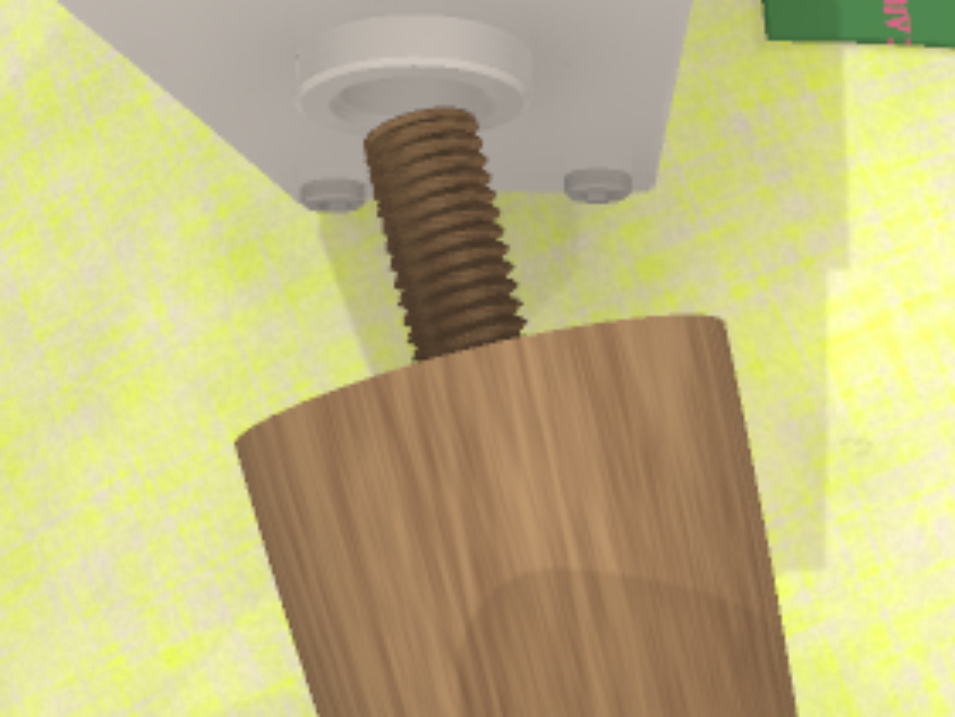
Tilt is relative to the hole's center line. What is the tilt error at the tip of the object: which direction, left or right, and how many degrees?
Left, 13°

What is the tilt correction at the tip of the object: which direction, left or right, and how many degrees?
Right, 13°

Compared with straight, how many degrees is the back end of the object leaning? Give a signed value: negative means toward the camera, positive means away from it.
-3°

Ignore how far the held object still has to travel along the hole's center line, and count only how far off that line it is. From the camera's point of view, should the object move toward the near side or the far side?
Toward the near side.

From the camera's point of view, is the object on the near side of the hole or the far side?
The far side.

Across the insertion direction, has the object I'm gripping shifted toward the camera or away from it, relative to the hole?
It has shifted away from the camera.
